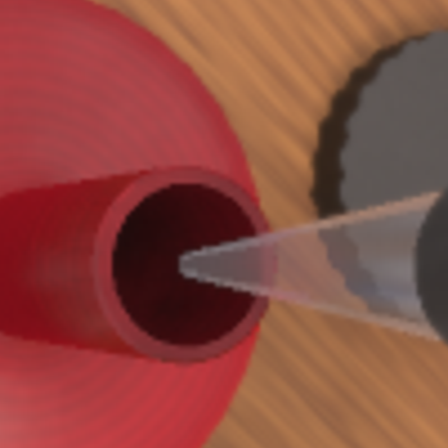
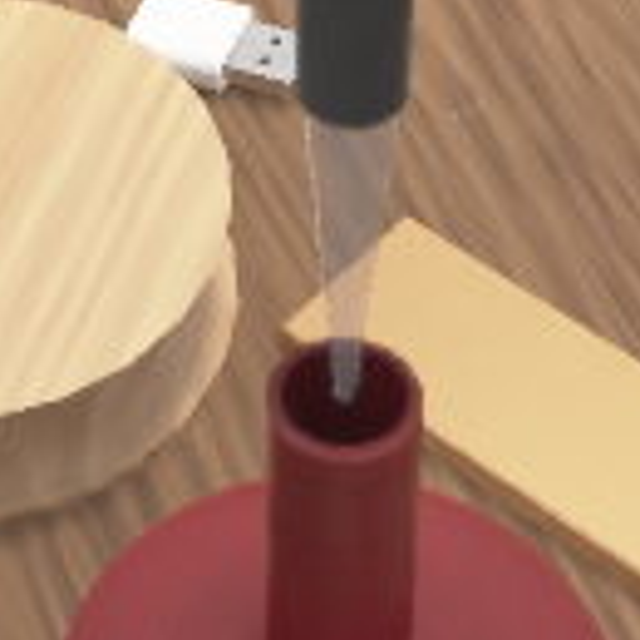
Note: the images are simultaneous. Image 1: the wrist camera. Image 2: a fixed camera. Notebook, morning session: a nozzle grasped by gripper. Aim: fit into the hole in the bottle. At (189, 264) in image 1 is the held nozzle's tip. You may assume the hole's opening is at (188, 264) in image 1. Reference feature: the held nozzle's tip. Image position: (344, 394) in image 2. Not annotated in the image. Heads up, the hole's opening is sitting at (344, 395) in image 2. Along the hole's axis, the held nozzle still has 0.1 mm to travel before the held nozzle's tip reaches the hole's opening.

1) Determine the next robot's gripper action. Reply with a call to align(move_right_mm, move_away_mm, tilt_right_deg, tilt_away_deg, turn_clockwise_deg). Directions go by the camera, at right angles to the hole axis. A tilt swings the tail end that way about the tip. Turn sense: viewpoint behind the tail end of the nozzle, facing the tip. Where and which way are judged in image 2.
align(0.0, 0.0, 0, 0, 0)
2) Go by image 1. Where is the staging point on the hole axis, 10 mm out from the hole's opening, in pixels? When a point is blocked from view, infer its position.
(242, 265)
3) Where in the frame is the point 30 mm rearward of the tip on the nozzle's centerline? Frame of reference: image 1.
(382, 265)
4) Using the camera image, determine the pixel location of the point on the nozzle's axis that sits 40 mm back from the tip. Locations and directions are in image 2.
(351, 104)
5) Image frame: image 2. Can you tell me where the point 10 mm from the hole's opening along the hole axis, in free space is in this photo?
(346, 327)
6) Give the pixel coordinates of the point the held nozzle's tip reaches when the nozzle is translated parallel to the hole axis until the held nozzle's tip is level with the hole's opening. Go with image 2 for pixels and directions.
(344, 395)
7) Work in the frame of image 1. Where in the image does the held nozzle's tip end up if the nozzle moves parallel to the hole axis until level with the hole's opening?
(188, 264)
